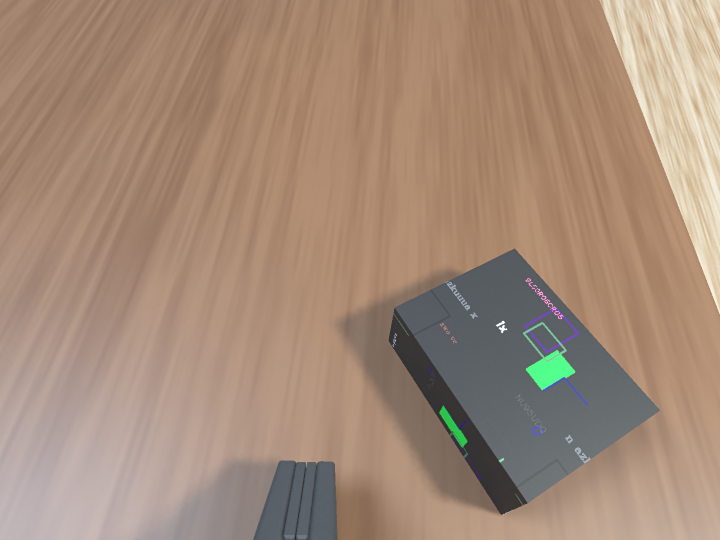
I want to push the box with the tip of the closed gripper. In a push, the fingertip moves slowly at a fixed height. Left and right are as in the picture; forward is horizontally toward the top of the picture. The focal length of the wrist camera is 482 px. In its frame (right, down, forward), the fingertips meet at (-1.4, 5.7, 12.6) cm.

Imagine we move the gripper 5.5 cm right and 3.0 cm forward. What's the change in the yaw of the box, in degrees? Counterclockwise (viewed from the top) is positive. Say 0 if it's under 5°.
0

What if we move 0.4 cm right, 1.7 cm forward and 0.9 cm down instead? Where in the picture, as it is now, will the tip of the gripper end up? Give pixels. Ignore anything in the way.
(325, 431)

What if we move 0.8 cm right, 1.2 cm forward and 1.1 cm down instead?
(337, 448)
